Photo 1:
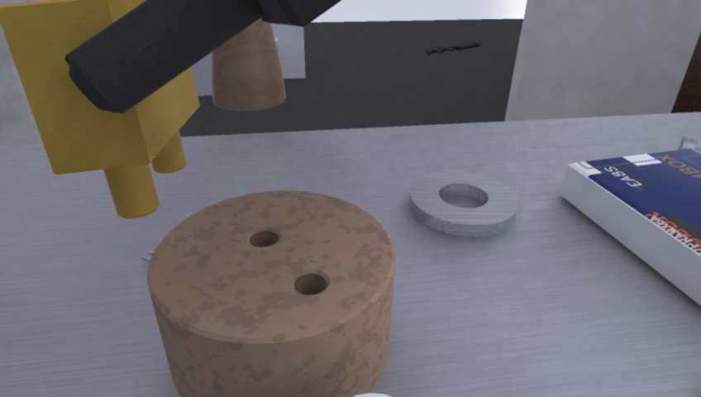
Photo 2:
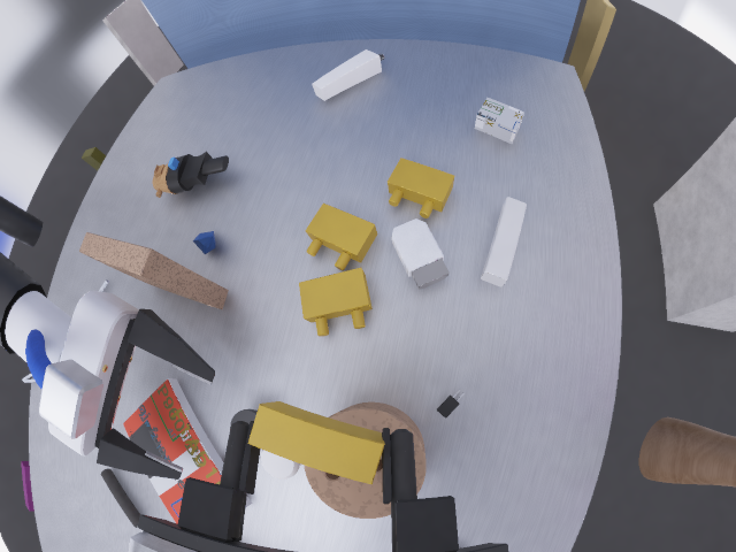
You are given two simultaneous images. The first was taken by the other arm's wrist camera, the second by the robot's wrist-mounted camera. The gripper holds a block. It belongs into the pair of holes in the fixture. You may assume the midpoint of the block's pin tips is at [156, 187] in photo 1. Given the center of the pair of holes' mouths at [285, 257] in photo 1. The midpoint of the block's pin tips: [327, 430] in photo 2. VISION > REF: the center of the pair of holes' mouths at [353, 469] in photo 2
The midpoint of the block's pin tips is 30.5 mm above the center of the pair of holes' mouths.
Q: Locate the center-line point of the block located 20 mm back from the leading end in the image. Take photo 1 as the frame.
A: [131, 94]
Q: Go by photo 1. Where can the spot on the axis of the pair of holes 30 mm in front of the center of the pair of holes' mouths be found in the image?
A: [278, 158]
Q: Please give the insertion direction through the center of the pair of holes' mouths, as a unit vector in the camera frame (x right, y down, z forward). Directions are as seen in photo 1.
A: [-0.01, 0.86, 0.51]
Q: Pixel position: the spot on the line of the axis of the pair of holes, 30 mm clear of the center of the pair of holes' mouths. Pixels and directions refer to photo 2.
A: [340, 488]
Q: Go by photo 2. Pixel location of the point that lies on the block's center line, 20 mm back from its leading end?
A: [321, 438]
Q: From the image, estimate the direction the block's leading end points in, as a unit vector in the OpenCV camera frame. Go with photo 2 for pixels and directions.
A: [0.00, 0.37, 0.93]
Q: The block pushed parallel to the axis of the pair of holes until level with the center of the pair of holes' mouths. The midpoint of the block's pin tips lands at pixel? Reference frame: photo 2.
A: [343, 421]
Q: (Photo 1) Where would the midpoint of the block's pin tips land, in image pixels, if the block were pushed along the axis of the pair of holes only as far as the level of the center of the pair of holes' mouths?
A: [180, 295]
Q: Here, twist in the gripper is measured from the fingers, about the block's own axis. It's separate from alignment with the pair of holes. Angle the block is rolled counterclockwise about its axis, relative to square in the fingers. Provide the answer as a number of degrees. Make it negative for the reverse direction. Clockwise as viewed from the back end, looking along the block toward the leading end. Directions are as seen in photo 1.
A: -16
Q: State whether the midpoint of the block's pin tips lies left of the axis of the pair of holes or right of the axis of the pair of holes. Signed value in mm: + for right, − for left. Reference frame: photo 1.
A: -27.3
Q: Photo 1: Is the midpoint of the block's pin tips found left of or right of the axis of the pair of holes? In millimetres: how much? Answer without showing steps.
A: 27.3 mm left
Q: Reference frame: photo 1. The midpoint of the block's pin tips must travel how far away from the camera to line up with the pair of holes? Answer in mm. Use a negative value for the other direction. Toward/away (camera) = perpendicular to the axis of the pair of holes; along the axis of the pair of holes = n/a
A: 7.9
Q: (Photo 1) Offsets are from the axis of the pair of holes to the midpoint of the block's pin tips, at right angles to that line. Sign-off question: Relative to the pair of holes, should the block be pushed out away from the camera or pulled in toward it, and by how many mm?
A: Out away from the camera, 7.9 mm
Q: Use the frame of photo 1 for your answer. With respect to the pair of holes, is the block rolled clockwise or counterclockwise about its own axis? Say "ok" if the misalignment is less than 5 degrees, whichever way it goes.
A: Clockwise
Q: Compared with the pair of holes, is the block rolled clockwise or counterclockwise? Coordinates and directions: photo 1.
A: Clockwise
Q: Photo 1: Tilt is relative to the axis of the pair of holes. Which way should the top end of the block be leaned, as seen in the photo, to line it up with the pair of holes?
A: Right
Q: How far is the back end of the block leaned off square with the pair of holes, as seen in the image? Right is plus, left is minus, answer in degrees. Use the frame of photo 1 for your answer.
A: -3°
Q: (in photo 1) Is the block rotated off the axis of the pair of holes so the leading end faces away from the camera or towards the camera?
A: Towards
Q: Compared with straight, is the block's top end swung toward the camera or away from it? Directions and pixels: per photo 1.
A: The top end is swung away from the camera.
